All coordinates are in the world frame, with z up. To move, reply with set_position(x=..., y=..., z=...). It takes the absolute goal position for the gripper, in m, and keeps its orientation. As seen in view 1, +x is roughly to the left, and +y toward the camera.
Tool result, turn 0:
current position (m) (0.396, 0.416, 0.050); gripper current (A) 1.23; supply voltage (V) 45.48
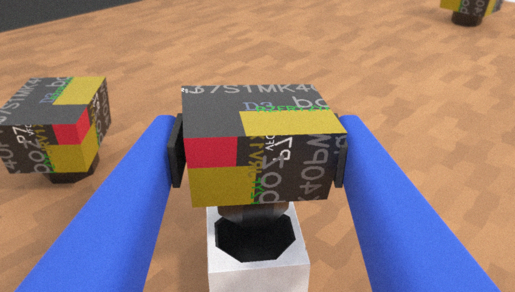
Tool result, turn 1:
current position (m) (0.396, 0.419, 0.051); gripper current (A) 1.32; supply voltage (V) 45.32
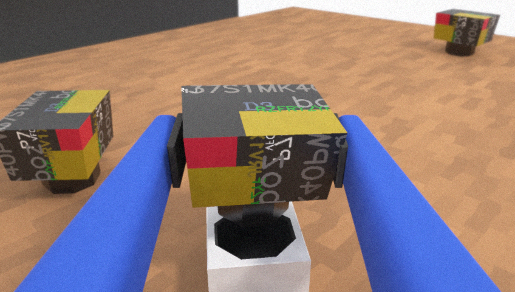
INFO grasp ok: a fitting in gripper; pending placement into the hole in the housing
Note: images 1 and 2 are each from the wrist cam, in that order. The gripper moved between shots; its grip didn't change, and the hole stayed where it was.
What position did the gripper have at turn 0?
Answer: (0.396, 0.416, 0.050)
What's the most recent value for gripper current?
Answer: 1.32 A
